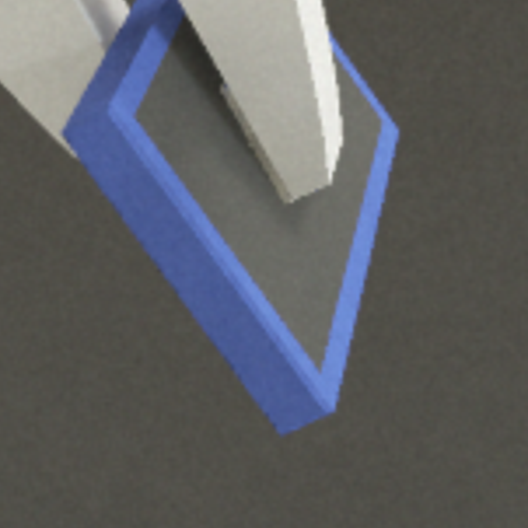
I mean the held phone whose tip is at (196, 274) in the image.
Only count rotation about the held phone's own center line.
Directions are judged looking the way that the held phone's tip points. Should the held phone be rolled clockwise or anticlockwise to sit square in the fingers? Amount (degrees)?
Anticlockwise, 6°
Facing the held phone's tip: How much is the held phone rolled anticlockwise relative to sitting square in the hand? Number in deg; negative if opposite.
+6
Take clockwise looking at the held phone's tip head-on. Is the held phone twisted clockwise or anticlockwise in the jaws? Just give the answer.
Anticlockwise
